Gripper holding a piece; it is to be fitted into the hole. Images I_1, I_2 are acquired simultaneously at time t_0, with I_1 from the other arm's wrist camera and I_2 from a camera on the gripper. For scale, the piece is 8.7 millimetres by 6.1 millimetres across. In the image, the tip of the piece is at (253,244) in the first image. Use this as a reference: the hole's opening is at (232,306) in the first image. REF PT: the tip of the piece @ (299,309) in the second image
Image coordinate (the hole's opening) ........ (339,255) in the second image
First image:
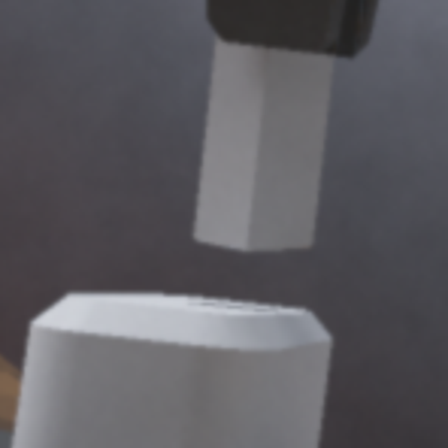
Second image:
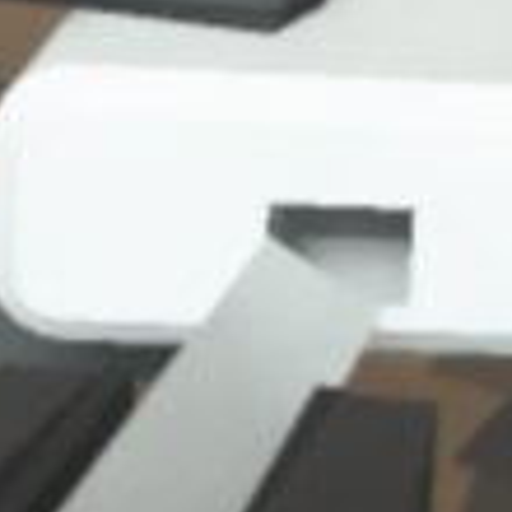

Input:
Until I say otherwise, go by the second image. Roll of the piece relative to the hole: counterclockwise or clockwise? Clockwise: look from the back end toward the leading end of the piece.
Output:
Clockwise
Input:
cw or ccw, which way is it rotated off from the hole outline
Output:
cw
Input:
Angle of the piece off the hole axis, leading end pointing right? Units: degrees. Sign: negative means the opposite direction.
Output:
8
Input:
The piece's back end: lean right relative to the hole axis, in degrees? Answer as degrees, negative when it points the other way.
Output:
-8
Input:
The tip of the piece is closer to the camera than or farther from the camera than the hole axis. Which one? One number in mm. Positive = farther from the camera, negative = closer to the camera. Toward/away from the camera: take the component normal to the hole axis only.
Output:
1.8
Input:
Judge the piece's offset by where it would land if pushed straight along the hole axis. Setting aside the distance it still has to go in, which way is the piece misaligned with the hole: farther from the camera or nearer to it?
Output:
Farther
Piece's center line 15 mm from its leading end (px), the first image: (273,76)
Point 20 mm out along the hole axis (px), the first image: (262,88)
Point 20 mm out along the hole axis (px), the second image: (311,379)
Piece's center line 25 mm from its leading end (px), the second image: (183,489)
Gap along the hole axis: 5.8 mm
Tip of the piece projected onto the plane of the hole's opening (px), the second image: (307,276)
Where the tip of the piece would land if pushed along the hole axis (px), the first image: (245,309)
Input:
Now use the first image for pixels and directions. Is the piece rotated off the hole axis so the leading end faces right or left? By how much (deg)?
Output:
Right, 1 degree
